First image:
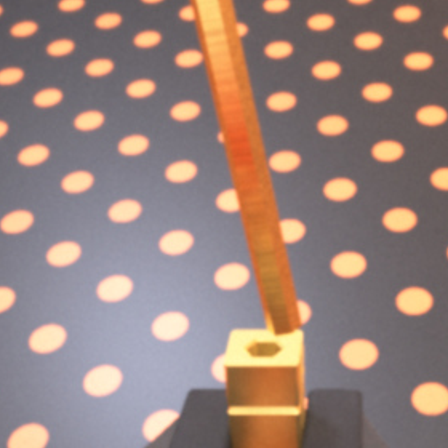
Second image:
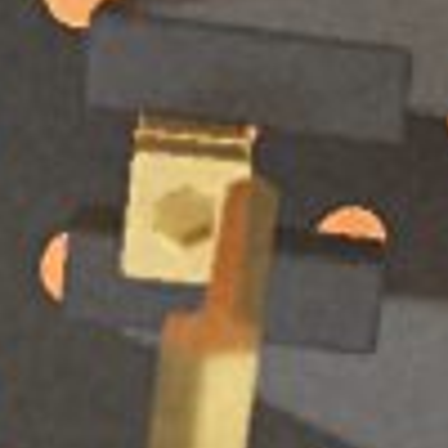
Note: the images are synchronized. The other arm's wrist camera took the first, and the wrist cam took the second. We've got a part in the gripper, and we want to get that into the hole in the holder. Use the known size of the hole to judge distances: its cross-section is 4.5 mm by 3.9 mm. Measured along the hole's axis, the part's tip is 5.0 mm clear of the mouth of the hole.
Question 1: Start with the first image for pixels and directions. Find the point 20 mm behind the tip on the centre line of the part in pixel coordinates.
x=247, y=162
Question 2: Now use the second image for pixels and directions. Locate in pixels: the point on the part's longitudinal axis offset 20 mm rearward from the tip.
x=230, y=329
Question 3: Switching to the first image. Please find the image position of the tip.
x=285, y=329
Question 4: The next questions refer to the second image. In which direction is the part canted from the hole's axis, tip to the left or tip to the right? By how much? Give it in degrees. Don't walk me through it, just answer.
4° right
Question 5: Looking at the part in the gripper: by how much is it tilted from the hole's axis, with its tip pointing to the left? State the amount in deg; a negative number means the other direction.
-4
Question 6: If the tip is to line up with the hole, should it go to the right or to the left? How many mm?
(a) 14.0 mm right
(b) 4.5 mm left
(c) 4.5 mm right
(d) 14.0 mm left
b
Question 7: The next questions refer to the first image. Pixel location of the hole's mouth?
x=264, y=347
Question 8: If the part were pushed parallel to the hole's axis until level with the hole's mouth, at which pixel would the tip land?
x=287, y=366
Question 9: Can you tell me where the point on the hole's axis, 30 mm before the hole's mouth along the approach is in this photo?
x=249, y=104
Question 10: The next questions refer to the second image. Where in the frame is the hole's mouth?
x=186, y=219
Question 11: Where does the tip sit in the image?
x=251, y=199
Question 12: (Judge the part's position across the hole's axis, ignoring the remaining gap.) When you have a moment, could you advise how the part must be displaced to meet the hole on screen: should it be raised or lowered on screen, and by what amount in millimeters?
Lowered, 2.6 mm
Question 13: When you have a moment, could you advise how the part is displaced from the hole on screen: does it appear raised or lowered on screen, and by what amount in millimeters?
Raised, 2.6 mm
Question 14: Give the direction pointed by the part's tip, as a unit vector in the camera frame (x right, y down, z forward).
[0.00, -0.38, 0.92]
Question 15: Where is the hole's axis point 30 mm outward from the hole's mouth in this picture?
x=180, y=347
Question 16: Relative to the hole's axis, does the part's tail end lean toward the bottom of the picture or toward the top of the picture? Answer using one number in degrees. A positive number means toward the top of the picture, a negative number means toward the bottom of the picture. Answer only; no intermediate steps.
-9
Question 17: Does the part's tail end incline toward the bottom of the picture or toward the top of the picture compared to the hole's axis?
Down
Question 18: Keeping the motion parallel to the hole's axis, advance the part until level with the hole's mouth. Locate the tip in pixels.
x=250, y=182
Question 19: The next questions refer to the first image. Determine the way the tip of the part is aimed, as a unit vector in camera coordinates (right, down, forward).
[0.17, 0.90, 0.41]
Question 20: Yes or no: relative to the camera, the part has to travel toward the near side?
No
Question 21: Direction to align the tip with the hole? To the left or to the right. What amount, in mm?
2.6 mm left
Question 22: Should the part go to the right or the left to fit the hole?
It should go to the left.
